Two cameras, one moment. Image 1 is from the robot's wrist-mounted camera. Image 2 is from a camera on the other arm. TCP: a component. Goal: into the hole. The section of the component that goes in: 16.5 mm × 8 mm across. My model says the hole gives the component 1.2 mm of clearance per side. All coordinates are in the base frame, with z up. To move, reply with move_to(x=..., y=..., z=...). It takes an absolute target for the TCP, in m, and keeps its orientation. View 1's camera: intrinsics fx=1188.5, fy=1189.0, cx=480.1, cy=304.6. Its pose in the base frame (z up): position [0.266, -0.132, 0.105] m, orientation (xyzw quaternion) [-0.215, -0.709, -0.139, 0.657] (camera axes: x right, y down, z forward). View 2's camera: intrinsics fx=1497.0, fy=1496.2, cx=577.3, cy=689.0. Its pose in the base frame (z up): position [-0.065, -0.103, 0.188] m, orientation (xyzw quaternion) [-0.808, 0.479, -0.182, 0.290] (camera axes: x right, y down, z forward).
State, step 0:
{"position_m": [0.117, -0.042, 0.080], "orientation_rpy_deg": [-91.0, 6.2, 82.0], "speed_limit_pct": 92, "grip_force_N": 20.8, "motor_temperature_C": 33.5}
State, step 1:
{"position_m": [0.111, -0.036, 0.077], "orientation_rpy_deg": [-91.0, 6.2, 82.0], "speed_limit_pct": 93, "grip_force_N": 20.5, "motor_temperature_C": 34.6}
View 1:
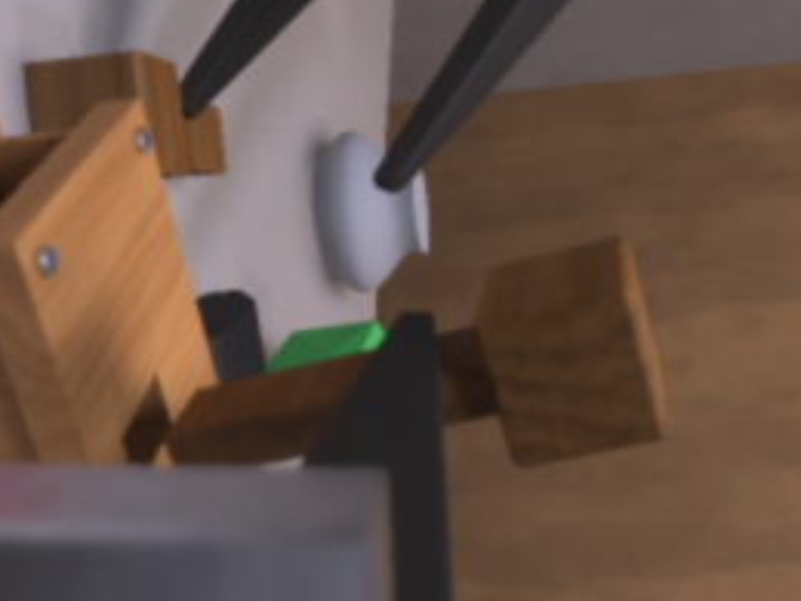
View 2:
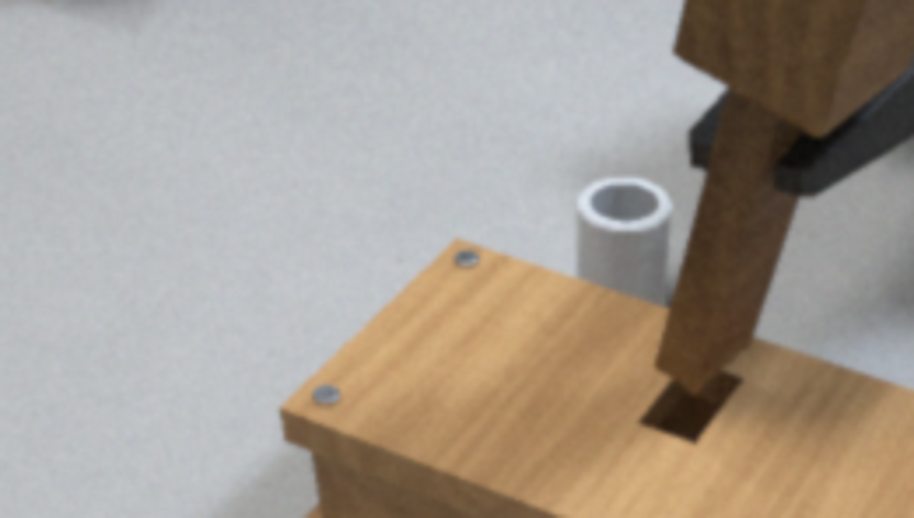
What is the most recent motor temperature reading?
34.6 C

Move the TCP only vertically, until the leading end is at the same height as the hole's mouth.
move_to(x=0.111, y=-0.036, z=0.070)

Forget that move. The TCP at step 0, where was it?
[0.117, -0.042, 0.080]

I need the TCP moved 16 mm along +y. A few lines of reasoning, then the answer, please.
Now at [0.111, -0.036, 0.077]
Move by [0.000, 0.016, 0.000]
x: 0.111 + 0.000 = 0.111
y: -0.036 + 0.016 = -0.020
z: 0.077 + 0.000 = 0.077
Answer: move_to(x=0.111, y=-0.020, z=0.077)
